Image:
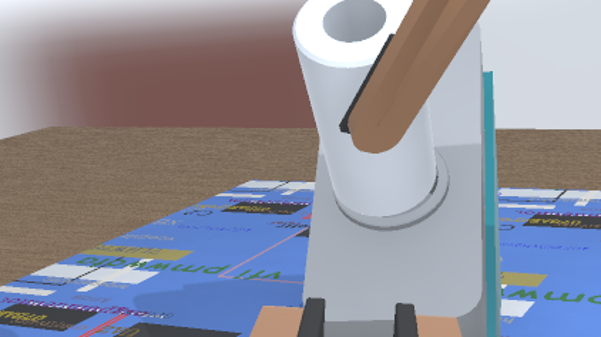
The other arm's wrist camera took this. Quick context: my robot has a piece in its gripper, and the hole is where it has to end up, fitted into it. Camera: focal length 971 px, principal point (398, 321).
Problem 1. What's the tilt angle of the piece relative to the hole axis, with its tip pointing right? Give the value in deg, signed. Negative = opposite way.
0
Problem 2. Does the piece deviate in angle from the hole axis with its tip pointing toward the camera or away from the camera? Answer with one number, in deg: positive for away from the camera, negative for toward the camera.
0
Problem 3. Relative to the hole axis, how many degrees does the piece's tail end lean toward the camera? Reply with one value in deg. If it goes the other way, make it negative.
0
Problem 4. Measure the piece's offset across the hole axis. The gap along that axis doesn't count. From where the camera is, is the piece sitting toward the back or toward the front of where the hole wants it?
front
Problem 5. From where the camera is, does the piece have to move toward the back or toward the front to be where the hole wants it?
back
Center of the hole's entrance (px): (390, 179)
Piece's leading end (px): (383, 174)
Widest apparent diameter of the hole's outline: 96 px
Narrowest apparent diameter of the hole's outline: 73 px
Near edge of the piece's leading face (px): (391, 215)
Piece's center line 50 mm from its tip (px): (355, 26)
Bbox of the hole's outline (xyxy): [342, 143, 437, 217]
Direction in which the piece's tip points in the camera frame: [0.11, 0.52, 0.84]
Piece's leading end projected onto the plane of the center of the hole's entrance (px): (393, 222)
